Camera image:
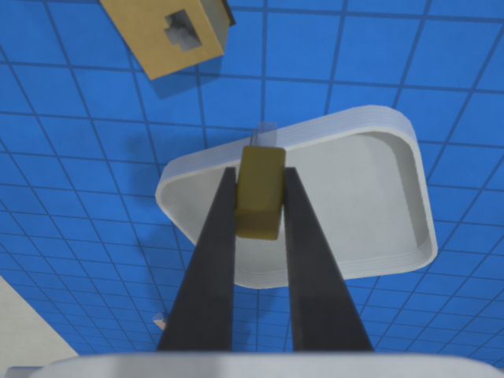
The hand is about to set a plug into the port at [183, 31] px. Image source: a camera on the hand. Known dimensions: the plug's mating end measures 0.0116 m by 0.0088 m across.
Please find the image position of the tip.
(267, 134)

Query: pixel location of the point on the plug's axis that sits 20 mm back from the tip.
(262, 173)

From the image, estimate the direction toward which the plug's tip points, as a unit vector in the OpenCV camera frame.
[0.10, -0.74, 0.67]

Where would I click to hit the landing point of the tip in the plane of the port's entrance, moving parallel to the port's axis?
(267, 122)

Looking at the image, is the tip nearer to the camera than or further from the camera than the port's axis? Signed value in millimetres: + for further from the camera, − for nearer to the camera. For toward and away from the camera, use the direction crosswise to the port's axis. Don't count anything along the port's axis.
29.0

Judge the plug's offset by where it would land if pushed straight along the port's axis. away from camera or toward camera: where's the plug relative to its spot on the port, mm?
away from camera, 29.0 mm

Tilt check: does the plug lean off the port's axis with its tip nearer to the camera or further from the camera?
nearer

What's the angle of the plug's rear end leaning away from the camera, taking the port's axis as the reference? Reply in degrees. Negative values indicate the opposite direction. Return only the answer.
2

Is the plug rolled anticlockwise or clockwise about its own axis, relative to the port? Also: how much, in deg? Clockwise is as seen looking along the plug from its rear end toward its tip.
21 deg clockwise

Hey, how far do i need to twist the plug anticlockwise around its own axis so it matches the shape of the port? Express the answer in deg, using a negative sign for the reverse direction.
21

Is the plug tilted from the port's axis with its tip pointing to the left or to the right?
right

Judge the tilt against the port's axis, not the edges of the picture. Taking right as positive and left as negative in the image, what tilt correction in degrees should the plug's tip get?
-4°

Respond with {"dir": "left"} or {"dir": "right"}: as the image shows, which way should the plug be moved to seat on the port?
{"dir": "left"}

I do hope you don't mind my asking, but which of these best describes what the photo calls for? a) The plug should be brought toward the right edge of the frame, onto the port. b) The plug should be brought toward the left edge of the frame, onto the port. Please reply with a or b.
b
